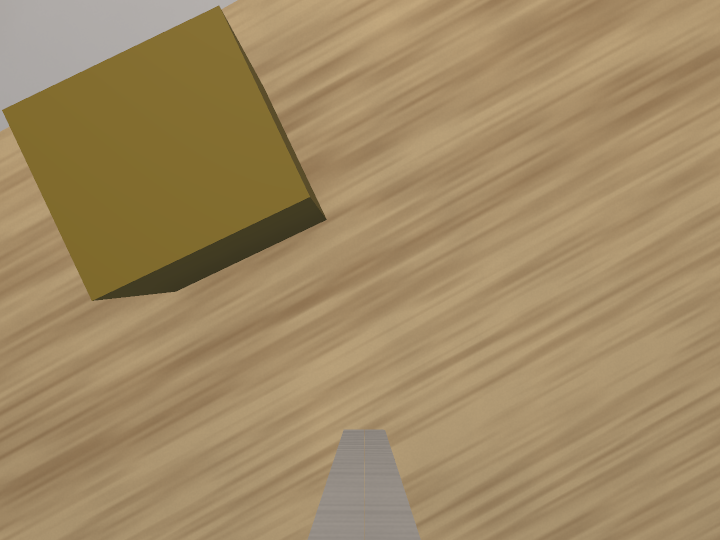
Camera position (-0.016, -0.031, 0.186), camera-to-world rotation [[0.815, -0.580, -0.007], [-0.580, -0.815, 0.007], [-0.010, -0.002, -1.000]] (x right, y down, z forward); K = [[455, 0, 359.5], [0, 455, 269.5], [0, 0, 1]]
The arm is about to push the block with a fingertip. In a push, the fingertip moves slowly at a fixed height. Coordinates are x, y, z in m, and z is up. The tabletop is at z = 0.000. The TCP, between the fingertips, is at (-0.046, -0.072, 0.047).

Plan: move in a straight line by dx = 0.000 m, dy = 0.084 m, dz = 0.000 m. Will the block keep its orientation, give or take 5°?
Yes.

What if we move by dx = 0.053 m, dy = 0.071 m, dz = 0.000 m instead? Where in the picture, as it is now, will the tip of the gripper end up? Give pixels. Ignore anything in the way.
(372, 147)

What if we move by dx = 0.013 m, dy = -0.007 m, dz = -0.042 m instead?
(400, 396)

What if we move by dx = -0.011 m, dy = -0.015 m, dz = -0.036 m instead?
(363, 451)

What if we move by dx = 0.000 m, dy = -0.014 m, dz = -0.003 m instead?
(391, 473)

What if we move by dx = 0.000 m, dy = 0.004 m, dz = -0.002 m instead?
(357, 424)
